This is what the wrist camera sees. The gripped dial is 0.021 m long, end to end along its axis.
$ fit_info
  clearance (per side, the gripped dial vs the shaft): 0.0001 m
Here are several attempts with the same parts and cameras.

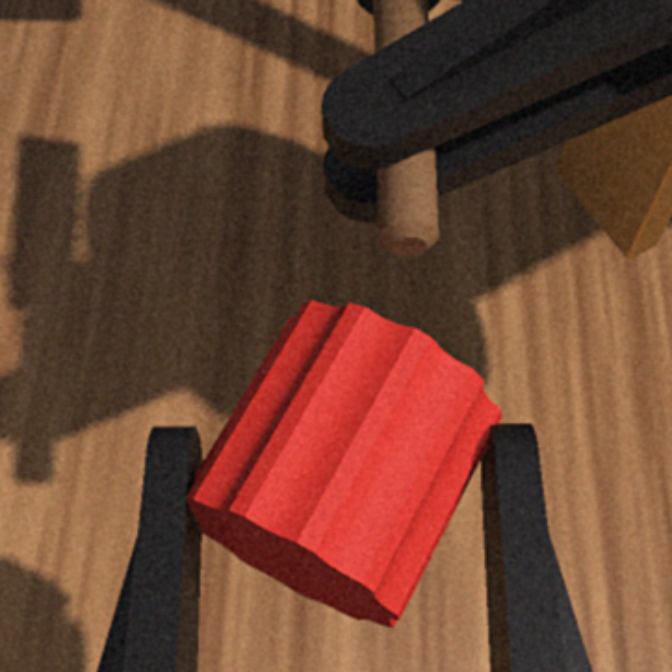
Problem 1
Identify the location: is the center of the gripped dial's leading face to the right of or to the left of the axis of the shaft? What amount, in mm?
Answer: left, 2 mm
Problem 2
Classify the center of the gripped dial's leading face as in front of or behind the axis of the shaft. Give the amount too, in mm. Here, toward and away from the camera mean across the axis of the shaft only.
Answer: in front, 4 mm

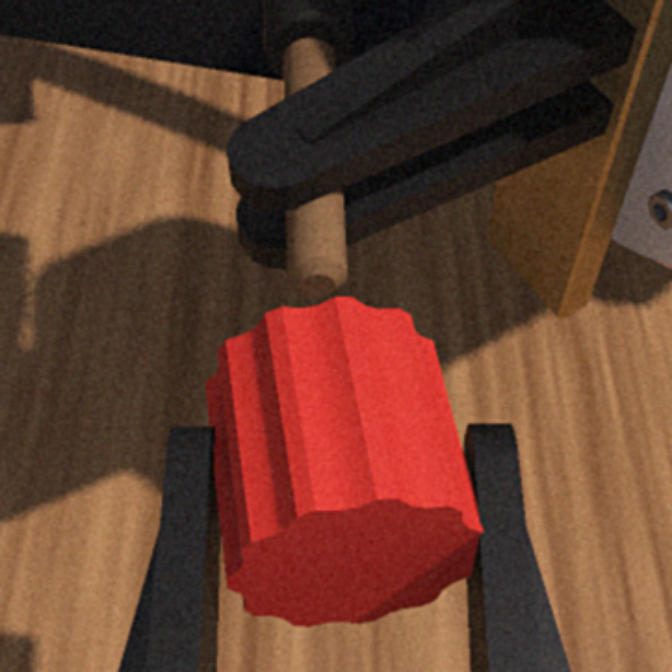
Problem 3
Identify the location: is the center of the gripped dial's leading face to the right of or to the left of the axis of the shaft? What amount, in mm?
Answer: 0 mm
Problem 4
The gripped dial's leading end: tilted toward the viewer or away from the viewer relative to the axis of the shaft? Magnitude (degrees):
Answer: away, 7°
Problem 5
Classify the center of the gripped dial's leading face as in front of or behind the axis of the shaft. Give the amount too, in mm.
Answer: in front, 2 mm

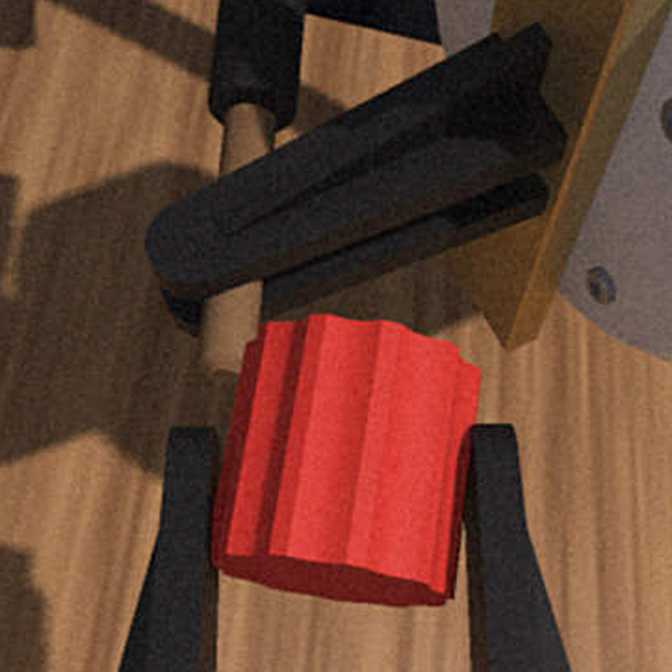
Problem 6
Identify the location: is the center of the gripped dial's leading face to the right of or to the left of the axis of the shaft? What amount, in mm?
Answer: right, 14 mm
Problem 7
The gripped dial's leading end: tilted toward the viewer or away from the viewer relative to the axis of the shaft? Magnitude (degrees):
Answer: toward, 3°
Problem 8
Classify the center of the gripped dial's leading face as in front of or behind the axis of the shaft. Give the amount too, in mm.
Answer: in front, 14 mm

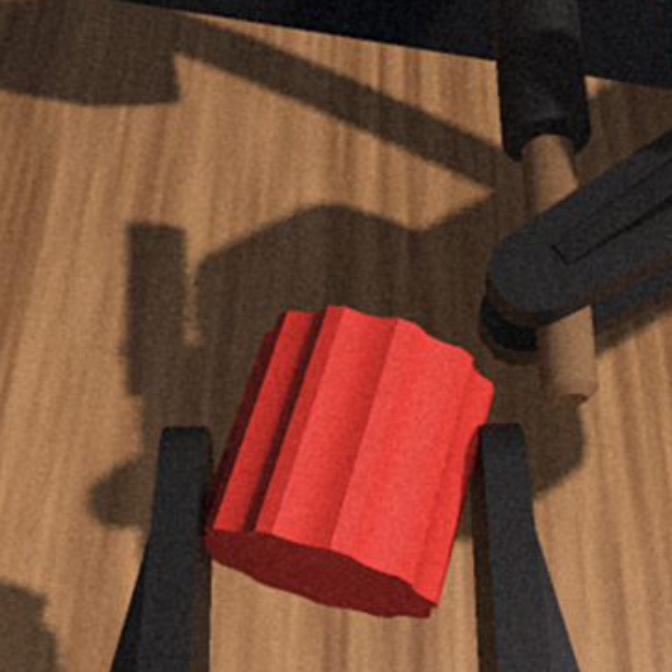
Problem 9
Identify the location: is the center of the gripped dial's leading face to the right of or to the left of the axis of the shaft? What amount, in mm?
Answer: left, 19 mm
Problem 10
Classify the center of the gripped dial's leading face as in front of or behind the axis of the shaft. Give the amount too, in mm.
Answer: in front, 19 mm

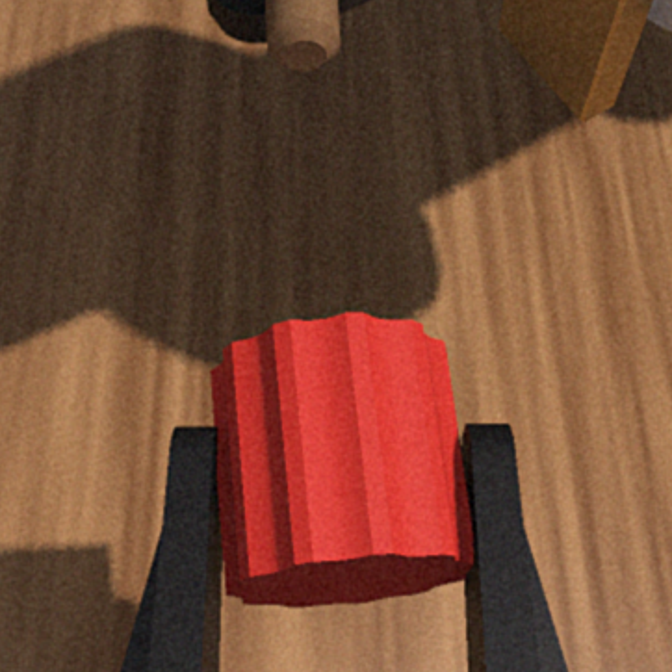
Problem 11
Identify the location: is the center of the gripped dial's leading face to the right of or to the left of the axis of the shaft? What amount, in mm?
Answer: right, 1 mm
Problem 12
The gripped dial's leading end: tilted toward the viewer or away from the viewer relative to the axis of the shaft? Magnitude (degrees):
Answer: toward, 1°
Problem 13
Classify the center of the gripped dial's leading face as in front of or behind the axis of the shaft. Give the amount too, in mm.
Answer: behind, 19 mm

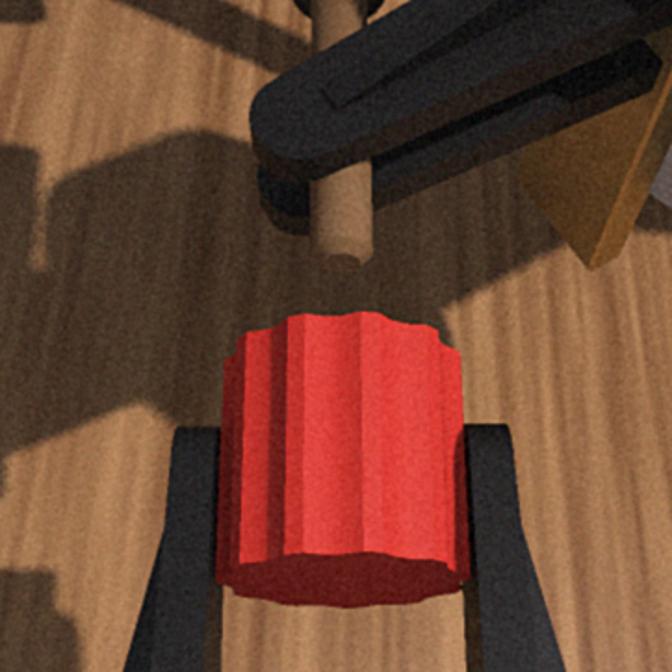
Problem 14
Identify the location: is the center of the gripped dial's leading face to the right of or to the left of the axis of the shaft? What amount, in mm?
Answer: 0 mm
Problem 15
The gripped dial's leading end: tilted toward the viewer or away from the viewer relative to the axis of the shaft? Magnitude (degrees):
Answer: 0°
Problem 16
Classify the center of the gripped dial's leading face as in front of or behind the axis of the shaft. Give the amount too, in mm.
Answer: 0 mm

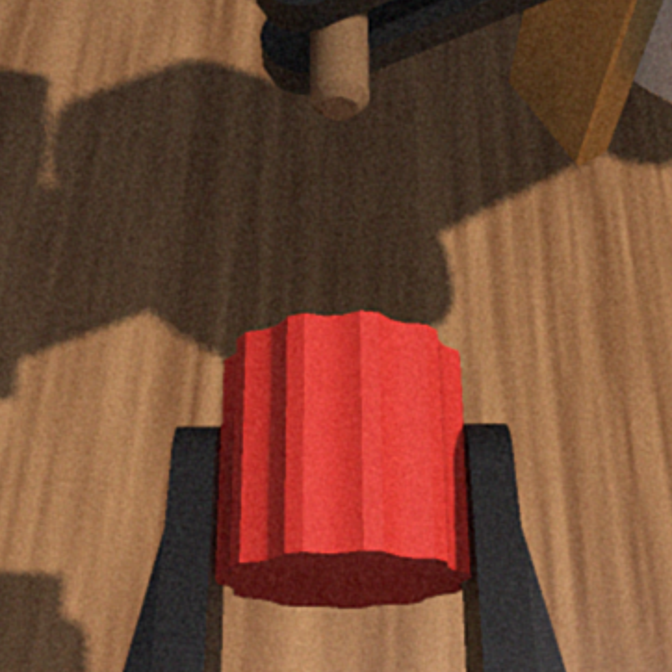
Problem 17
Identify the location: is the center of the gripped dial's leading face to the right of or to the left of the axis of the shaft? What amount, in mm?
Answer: 0 mm
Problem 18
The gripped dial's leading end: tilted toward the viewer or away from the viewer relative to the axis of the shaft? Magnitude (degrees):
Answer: 0°
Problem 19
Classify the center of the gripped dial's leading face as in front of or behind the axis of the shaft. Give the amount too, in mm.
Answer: 0 mm

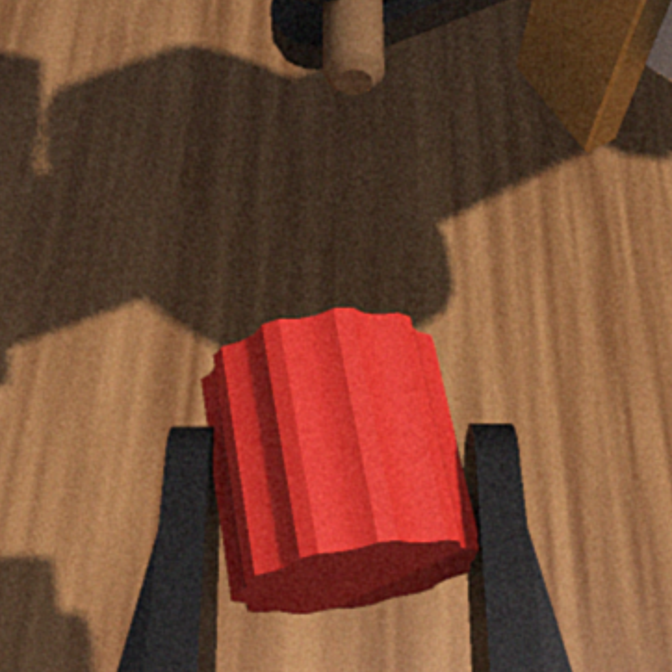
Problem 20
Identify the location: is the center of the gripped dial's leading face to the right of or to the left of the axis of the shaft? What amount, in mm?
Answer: left, 4 mm
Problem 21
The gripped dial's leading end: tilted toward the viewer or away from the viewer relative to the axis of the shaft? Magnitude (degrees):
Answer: away, 1°
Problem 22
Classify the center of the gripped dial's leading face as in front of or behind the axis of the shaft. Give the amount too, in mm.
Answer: behind, 4 mm
